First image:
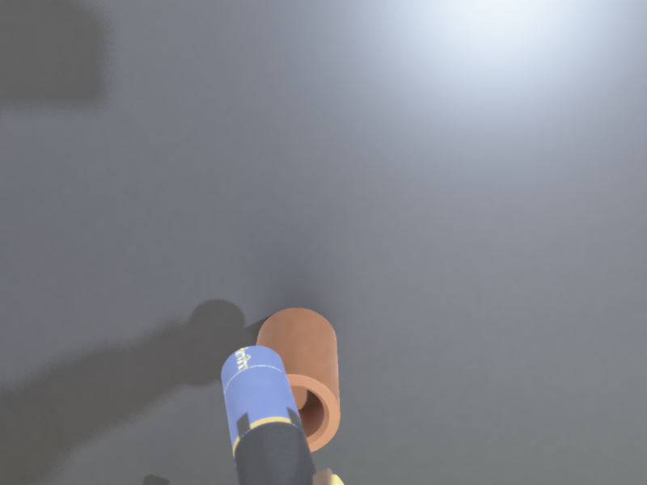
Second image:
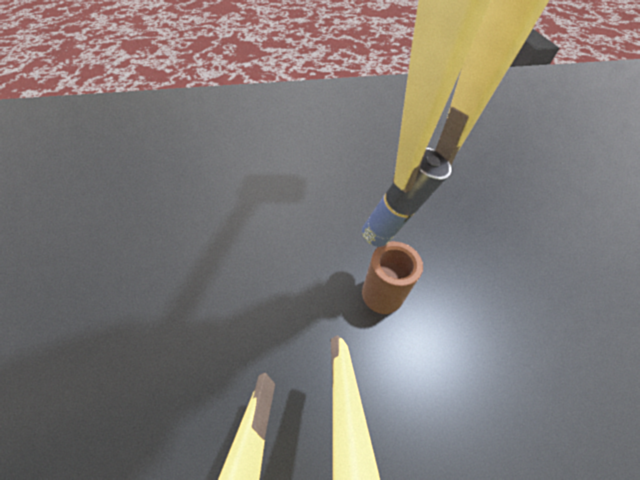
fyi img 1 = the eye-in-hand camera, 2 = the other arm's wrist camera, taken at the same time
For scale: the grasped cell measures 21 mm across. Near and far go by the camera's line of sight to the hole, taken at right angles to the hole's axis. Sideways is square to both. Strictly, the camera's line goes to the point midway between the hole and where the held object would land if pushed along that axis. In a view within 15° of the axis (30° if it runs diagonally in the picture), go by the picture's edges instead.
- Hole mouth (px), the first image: [291, 416]
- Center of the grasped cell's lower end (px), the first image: [252, 371]
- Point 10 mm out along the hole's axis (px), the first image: [290, 434]
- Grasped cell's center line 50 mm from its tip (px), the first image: [278, 482]
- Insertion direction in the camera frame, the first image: [-0.01, -0.34, 0.94]
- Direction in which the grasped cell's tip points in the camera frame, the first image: [-0.24, -0.40, 0.88]
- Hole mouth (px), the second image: [397, 262]
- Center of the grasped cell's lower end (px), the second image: [375, 234]
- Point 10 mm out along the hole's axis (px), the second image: [400, 254]
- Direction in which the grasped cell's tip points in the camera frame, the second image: [-0.24, 0.49, 0.84]
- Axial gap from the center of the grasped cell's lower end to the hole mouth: 3.7 mm
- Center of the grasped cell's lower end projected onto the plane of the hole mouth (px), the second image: [374, 237]
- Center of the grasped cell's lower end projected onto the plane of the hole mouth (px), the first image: [253, 365]
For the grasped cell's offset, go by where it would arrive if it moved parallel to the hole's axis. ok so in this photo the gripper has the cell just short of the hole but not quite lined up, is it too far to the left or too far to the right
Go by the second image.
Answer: too far to the left
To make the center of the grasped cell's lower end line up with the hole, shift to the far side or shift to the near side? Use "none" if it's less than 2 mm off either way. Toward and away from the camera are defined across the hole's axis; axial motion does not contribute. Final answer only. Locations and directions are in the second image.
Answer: Near side
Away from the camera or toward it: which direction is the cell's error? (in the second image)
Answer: Away from the camera.
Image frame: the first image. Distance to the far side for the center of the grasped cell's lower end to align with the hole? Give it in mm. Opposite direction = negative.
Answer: +18.9
